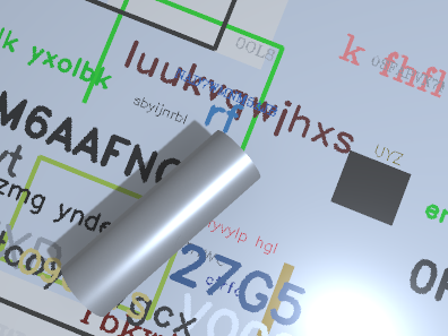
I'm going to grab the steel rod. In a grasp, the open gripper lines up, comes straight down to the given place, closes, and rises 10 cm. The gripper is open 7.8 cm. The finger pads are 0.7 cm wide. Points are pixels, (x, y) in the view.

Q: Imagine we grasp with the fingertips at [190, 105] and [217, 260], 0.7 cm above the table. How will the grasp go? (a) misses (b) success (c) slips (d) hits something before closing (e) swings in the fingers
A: e
